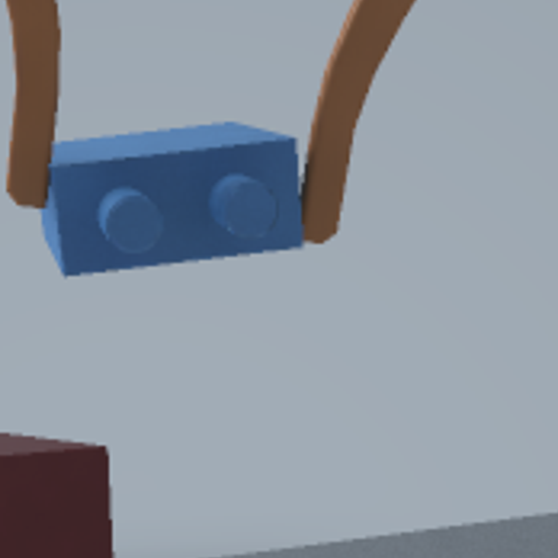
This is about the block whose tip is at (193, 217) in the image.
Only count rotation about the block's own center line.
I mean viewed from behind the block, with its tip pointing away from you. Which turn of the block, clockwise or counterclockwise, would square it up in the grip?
counterclockwise
